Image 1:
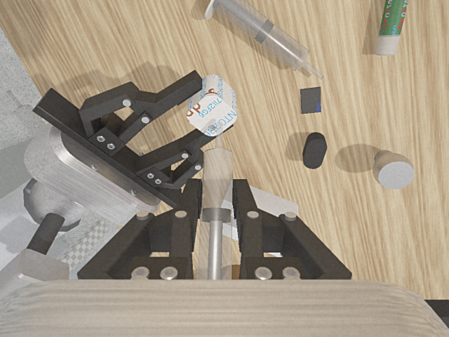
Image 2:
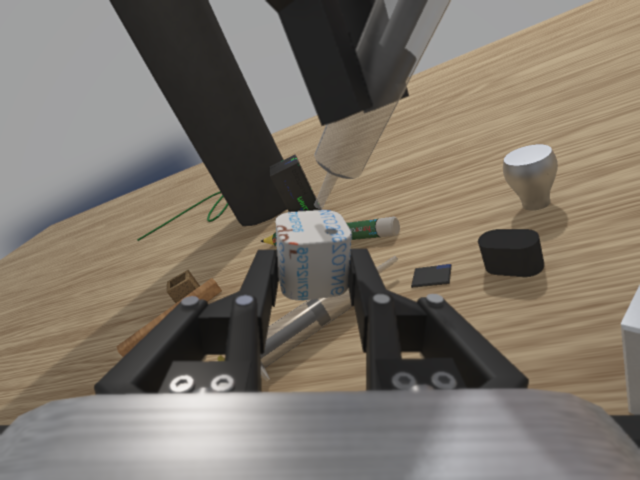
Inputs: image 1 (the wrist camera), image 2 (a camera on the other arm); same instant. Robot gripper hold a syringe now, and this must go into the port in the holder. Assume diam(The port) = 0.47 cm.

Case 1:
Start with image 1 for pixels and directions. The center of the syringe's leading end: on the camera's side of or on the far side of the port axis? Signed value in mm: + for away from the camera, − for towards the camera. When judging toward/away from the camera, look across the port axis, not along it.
-8.8

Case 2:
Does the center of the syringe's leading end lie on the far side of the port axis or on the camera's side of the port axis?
Camera's side

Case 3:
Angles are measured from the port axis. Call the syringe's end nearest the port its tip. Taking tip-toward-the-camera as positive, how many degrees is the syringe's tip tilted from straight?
24.1 degrees

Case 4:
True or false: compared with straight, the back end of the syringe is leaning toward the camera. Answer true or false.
false
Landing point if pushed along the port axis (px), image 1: [219, 116]
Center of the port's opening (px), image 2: [331, 231]
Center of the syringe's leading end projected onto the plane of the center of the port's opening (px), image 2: [318, 220]

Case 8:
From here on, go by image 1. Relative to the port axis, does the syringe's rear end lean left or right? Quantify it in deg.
Left, 1.1°
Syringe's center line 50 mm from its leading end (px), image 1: [216, 207]

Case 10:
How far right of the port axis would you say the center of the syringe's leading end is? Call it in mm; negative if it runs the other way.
+4.7

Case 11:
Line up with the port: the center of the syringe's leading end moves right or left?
Left
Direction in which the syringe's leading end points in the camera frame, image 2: [-0.34, 0.68, 0.65]
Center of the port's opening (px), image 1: [211, 127]
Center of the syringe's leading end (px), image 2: [318, 205]
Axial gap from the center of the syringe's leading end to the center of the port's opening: 5.7 mm
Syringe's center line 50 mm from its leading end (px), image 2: [379, 73]
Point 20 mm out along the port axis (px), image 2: [333, 176]
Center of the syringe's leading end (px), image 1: [219, 122]
